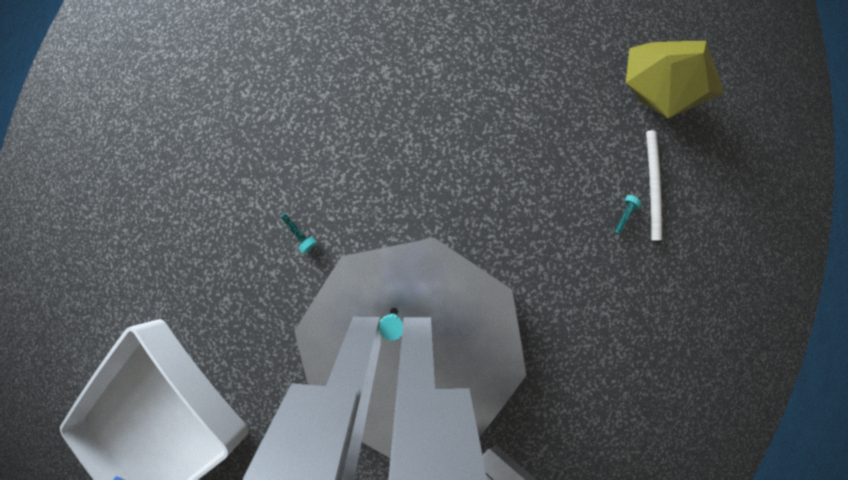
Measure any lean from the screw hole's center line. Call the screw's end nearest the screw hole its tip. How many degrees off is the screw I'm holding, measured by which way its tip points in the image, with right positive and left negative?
-3°
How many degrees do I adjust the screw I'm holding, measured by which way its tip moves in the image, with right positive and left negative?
3°
